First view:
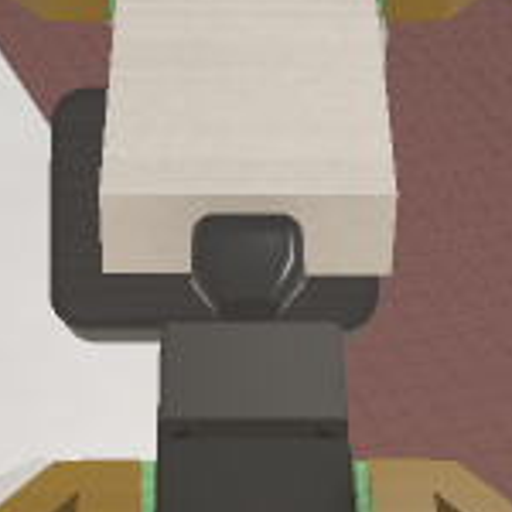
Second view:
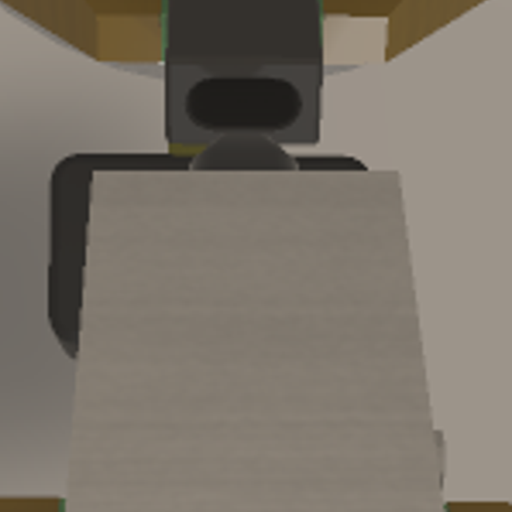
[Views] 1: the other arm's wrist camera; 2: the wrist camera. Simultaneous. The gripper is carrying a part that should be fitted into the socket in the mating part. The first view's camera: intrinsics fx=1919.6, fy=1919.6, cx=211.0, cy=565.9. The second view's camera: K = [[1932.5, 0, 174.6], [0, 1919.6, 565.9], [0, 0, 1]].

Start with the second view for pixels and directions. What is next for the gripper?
It's lined up and straight, so slide it straight in.
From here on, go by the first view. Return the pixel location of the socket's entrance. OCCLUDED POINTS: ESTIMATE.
(249, 364)
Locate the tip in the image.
(248, 310)
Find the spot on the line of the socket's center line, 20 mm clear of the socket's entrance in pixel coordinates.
(245, 185)
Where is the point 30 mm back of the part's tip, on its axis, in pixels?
(245, 70)
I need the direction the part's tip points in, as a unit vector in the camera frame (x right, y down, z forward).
[-0.01, 0.70, -0.71]
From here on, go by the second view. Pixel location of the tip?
(243, 145)
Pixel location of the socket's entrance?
(243, 104)
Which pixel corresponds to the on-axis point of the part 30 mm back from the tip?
(249, 417)
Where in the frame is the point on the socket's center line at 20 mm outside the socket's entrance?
(244, 264)
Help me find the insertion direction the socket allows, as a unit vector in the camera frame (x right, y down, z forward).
[0.02, -0.69, 0.73]
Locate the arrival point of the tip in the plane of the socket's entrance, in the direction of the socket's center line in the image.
(242, 105)
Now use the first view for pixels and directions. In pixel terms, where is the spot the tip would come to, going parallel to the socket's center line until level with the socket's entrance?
(249, 363)
